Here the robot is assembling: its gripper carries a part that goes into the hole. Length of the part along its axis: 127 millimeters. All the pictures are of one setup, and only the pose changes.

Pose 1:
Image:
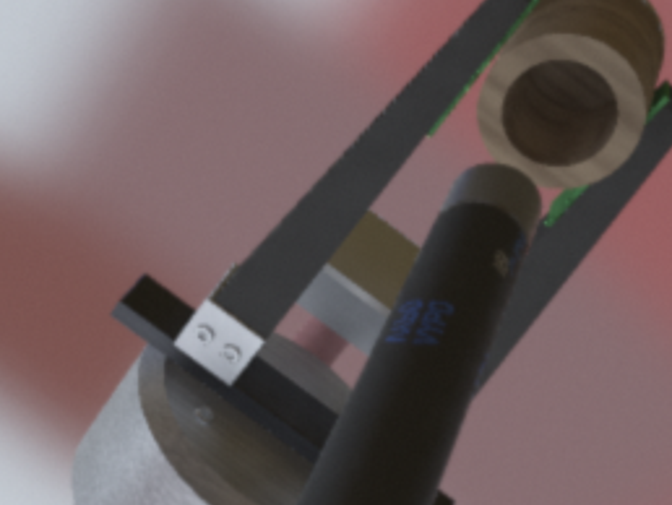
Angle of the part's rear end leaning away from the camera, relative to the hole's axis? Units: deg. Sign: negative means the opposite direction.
4
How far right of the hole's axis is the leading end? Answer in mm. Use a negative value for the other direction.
-3.6
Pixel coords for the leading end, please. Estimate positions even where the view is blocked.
[496, 200]
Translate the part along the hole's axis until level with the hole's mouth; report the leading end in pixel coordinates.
[539, 109]
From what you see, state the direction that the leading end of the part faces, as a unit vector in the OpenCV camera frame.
[0.40, -0.66, 0.64]

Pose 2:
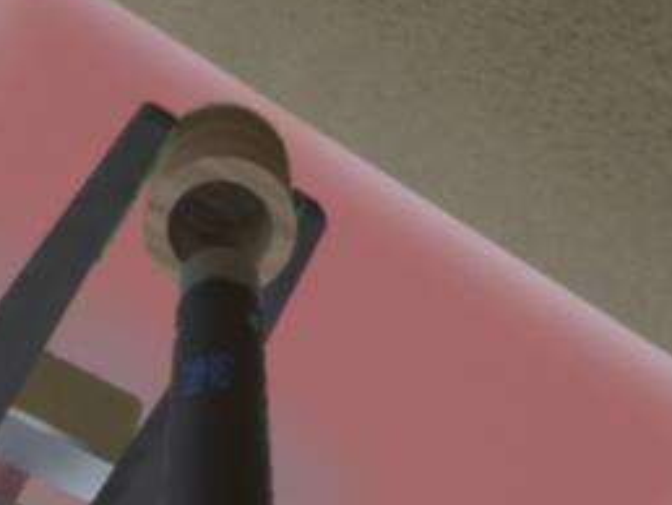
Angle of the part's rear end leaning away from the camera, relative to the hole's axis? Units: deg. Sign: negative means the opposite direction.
0
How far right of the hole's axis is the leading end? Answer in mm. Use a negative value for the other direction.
0.1
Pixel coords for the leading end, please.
[219, 282]
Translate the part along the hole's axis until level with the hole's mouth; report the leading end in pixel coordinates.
[220, 238]
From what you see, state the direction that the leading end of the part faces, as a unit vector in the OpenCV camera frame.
[0.02, -0.57, 0.82]

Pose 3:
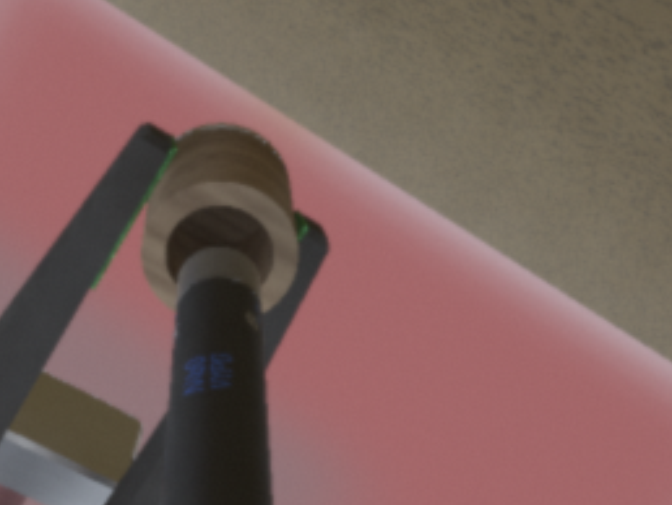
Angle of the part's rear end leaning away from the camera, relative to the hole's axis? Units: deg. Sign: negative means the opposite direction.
0
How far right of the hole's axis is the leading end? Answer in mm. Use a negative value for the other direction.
0.0
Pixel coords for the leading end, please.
[219, 282]
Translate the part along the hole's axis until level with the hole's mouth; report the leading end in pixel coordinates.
[219, 256]
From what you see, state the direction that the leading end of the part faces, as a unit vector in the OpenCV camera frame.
[0.02, -0.57, 0.82]

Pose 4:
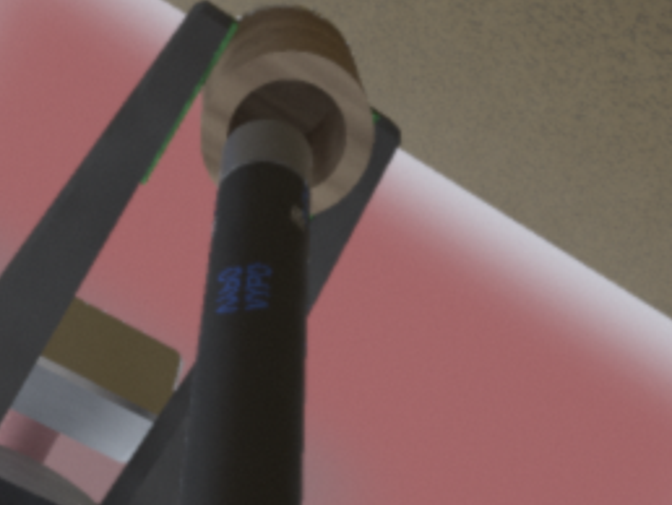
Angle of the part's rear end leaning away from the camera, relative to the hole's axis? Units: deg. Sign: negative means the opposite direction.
12
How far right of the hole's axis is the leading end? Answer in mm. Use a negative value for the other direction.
-3.6
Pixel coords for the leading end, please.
[266, 156]
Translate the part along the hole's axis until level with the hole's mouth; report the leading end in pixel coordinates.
[265, 137]
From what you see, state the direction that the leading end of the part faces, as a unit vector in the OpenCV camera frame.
[0.08, -0.73, 0.67]
